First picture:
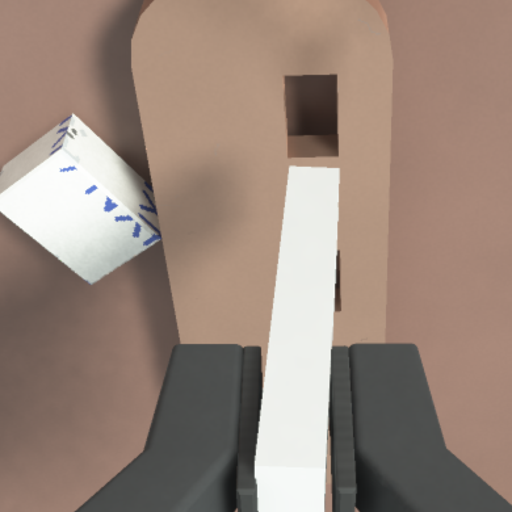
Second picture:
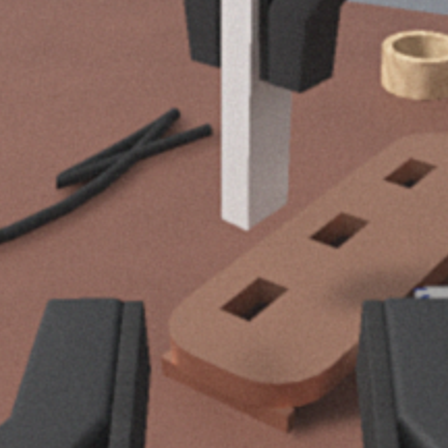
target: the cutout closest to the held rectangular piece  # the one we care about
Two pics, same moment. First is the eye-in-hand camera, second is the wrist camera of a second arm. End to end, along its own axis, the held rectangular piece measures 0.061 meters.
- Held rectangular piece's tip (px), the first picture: (313, 206)
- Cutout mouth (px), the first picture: (311, 117)
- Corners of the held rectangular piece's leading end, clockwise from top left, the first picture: (289, 166), (339, 168), (336, 244), (289, 242)
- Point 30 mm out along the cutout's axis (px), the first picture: (313, 214)
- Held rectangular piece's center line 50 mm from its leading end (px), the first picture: (295, 437)
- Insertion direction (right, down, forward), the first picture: [-0.05, -0.69, 0.73]
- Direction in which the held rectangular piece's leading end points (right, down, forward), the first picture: [0.02, -0.68, 0.73]
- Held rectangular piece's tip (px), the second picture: (254, 210)
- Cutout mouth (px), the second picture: (254, 298)
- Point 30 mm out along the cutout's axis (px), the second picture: (250, 197)
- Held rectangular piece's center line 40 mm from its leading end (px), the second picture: (257, 62)
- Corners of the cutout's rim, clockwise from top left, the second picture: (218, 308), (259, 276), (289, 288), (249, 322)
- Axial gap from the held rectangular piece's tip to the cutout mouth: 26 mm
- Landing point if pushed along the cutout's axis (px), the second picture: (257, 295)
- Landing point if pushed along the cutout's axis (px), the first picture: (311, 124)
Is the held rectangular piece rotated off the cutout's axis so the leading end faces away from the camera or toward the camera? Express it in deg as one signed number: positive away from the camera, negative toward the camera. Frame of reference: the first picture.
0
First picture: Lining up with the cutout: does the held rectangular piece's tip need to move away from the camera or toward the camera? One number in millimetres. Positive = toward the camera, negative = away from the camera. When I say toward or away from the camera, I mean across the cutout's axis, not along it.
2
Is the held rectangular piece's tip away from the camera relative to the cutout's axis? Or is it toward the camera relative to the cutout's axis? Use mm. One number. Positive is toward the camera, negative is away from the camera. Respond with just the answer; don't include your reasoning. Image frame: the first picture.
-2
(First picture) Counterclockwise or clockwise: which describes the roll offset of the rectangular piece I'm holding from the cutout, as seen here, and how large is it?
Clockwise, 2°.
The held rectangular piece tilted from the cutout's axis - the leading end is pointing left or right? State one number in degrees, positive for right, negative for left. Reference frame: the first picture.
3
